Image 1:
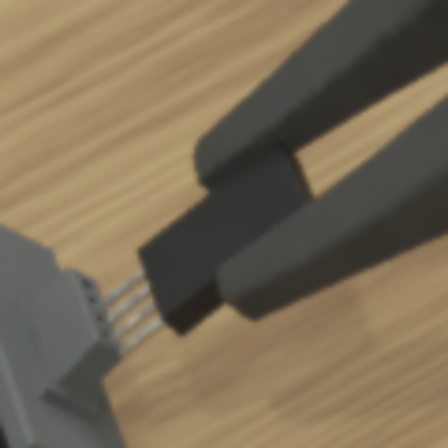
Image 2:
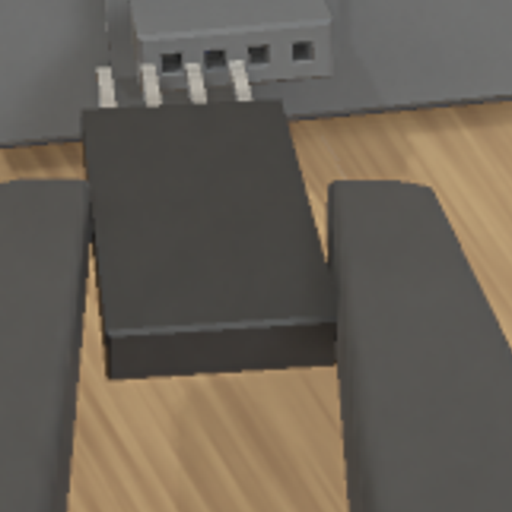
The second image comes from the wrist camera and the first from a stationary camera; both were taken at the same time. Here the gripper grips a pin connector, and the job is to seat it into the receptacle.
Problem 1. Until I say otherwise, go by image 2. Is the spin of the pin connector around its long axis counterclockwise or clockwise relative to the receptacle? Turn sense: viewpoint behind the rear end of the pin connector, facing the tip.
Clockwise
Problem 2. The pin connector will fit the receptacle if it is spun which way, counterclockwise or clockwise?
counterclockwise
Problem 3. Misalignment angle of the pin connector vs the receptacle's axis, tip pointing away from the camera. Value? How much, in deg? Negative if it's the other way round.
-10
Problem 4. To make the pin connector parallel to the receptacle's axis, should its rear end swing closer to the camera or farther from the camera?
Closer
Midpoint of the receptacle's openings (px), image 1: (97, 309)
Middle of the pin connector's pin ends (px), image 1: (113, 328)
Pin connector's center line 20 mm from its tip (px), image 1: (230, 237)
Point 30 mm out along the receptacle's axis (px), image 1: (244, 153)
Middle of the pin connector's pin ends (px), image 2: (170, 69)
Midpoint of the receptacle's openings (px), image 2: (237, 58)
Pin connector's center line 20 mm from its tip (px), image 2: (200, 230)
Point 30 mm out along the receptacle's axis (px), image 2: (300, 242)
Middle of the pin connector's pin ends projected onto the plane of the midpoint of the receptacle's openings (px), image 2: (168, 62)
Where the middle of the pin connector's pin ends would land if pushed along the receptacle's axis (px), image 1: (106, 336)
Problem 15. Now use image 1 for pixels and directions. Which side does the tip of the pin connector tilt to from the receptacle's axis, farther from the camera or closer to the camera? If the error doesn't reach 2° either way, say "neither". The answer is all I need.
Closer
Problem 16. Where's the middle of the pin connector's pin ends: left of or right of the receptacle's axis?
Right
